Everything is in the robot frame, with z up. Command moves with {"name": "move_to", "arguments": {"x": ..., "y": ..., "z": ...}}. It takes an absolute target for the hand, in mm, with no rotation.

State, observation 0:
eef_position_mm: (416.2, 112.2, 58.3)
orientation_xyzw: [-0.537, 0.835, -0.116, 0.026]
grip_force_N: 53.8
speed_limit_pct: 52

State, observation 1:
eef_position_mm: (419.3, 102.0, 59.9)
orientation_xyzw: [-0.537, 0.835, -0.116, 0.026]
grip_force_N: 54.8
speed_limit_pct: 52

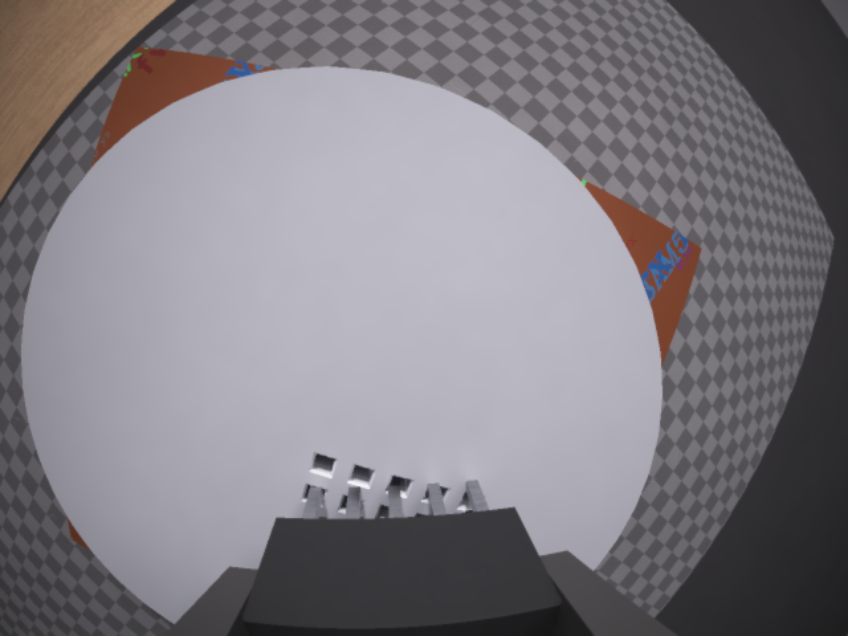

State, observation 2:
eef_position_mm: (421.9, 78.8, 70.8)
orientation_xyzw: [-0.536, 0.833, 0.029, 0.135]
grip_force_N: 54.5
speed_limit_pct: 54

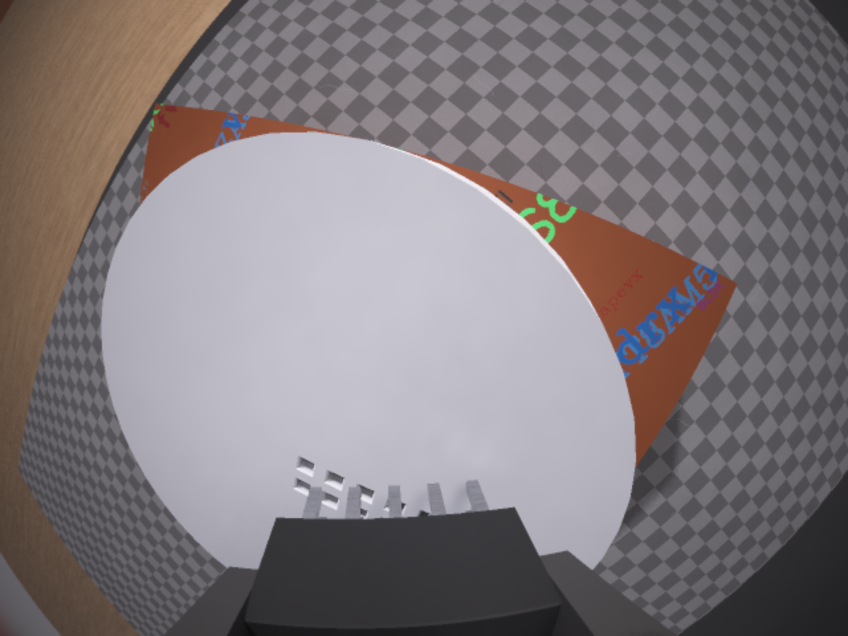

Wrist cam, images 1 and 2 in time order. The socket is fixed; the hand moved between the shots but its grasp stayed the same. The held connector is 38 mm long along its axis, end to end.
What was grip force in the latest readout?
54.5 N
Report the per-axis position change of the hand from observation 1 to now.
(2.6, -23.2, 10.9)
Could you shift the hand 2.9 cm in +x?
{"name": "move_to", "arguments": {"x": 450.9, "y": 78.8, "z": 70.8}}
